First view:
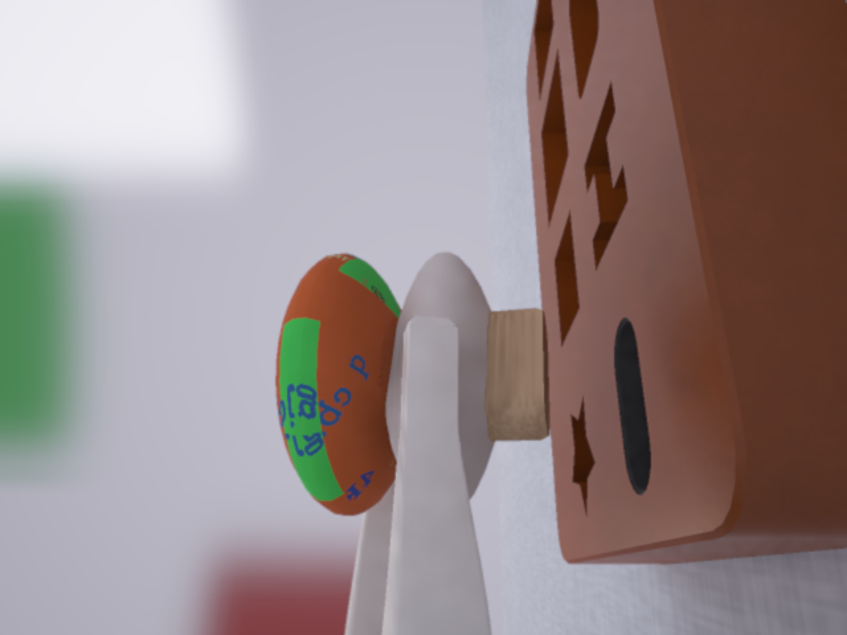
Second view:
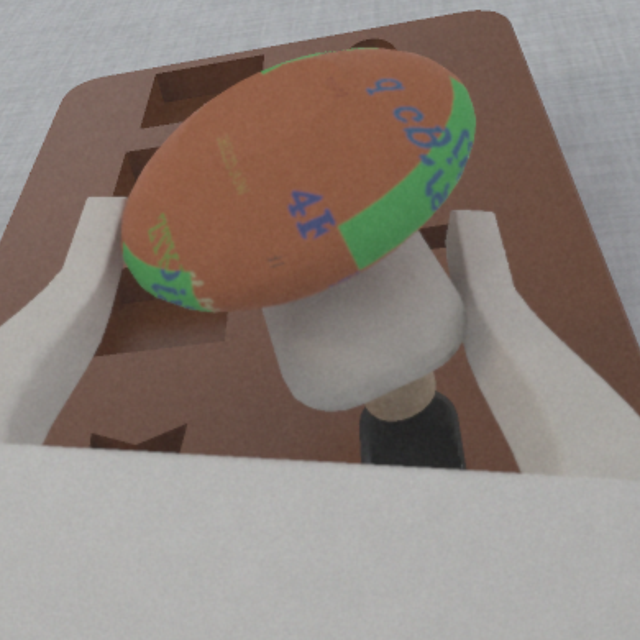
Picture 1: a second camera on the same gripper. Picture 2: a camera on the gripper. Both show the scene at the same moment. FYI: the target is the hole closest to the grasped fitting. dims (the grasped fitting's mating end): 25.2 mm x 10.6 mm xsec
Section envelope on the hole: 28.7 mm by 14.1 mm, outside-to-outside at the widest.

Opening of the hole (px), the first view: (630, 403)
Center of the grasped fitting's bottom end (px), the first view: (546, 370)
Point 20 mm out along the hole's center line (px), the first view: (510, 403)
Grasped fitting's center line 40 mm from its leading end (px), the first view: (334, 382)
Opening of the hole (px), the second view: (411, 457)
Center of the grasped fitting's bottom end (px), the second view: (387, 364)
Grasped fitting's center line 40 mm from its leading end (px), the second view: (276, 146)
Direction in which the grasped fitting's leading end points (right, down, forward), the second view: [0.44, 0.75, 0.49]
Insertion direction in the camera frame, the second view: [0.23, 0.79, 0.57]
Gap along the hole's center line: 13.4 mm
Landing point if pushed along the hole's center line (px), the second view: (398, 427)
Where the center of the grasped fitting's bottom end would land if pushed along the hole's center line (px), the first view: (624, 370)

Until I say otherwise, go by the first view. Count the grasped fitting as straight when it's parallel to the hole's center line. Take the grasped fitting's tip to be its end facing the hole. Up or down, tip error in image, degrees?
Up 2°

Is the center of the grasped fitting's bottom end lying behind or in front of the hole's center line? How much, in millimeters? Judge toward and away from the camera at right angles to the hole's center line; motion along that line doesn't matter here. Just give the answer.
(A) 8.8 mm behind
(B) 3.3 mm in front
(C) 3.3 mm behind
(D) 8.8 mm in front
C

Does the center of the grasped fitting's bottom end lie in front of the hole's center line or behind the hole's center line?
Behind

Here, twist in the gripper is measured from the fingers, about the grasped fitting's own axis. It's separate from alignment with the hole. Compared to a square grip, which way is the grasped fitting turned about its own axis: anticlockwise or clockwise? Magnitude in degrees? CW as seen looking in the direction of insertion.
Anticlockwise, 13°

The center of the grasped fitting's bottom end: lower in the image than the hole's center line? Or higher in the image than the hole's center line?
Higher

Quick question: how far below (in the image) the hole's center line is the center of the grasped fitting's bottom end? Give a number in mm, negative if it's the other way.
-5.6

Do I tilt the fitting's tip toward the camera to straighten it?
No.

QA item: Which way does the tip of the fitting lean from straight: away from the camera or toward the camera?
The tip leans 13° toward the camera.

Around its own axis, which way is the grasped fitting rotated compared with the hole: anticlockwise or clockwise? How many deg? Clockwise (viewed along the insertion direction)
Anticlockwise, 14°

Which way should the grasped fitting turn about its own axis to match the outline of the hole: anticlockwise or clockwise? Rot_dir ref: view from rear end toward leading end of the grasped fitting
Clockwise

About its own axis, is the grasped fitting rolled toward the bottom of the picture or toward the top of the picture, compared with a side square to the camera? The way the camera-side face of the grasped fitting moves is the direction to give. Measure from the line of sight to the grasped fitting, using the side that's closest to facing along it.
Up
